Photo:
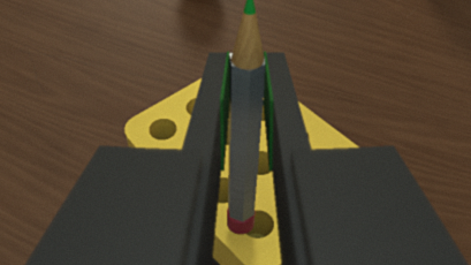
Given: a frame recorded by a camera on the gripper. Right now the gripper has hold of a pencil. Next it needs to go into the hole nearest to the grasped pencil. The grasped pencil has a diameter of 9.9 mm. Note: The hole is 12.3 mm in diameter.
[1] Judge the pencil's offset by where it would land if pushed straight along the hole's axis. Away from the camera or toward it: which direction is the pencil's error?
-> Toward the camera.

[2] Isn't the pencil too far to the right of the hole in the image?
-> No

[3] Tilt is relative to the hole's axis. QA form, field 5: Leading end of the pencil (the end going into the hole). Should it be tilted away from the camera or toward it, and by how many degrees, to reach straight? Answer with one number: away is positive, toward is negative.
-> 4°

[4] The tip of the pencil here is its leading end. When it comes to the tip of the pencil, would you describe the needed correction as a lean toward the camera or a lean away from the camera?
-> Away

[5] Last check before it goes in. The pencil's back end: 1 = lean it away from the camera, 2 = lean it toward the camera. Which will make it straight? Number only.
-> 2
